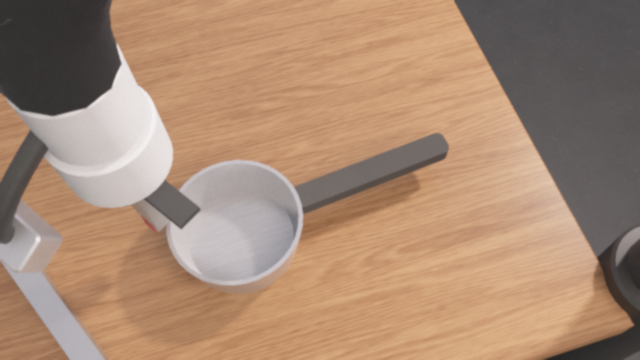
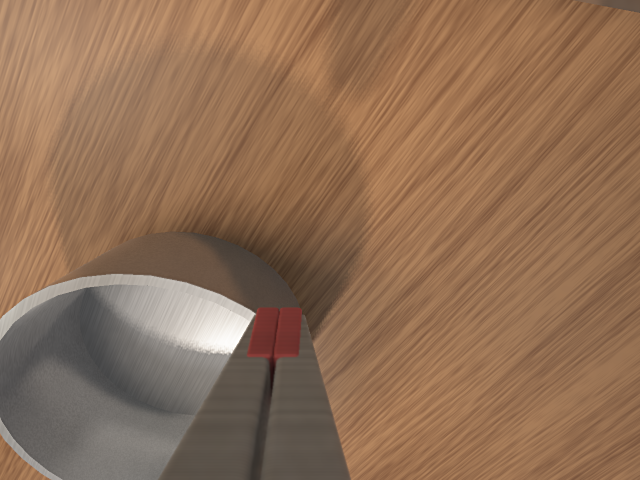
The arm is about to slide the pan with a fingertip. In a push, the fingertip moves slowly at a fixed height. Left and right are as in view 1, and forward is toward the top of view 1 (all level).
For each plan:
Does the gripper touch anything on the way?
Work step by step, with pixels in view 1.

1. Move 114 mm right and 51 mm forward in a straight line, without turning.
Path of the gripper's tip: [159, 221] to [296, 166]
Height above the table: 51 mm to 51 mm
Nothing is in the way.
Answer: No.
